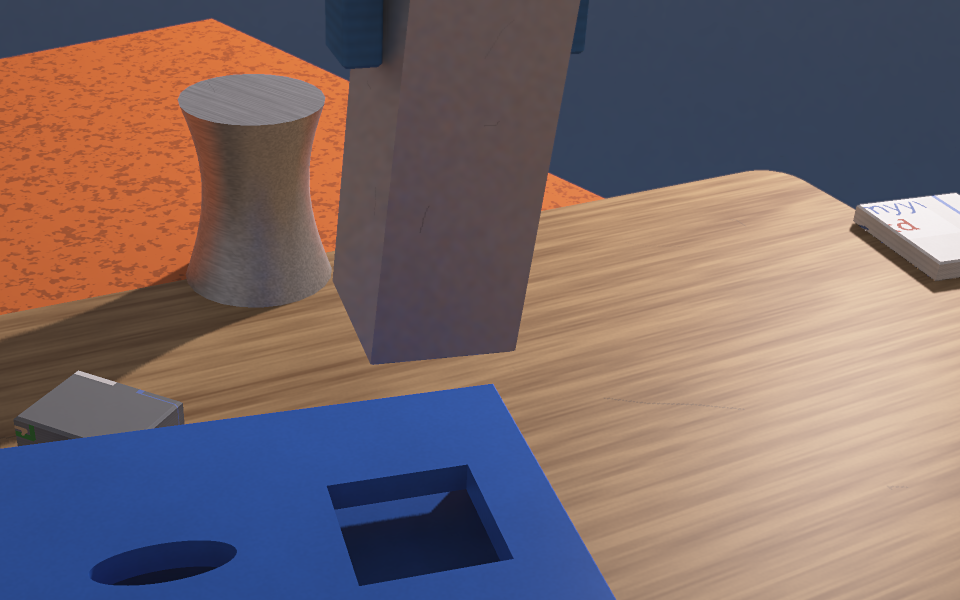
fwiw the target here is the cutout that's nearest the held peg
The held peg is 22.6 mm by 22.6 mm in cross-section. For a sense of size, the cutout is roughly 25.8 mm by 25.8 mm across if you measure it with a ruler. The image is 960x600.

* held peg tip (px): x=421, y=317
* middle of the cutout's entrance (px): x=417, y=521
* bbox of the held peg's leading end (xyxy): [336, 276, 509, 364]
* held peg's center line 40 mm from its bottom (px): x=453, y=76
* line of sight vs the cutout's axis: 50 degrees
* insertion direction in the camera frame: [-0.05, 0.87, 0.50]
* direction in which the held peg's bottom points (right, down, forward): [-0.14, 0.84, 0.53]
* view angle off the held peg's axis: 57 degrees
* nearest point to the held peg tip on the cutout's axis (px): x=424, y=325
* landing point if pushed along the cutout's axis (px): x=414, y=512

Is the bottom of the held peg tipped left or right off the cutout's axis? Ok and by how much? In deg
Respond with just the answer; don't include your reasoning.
left, 5 degrees

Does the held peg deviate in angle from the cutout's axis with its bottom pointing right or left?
left

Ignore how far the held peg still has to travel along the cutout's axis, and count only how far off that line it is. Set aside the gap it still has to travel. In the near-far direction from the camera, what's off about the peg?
It's too far from the camera.

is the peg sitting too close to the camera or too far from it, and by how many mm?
too far from the camera, 2.2 mm

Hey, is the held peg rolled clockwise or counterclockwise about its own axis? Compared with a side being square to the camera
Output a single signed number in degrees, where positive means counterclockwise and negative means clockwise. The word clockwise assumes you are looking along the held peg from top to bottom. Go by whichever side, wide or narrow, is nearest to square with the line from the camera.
22

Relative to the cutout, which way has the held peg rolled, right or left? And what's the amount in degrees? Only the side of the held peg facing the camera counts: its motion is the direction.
right, 2 degrees

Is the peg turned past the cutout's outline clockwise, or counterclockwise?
counterclockwise

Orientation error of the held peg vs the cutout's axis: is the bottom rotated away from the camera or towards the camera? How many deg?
away, 3 degrees

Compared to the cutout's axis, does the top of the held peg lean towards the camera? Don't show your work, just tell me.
yes
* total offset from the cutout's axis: 2.3 mm
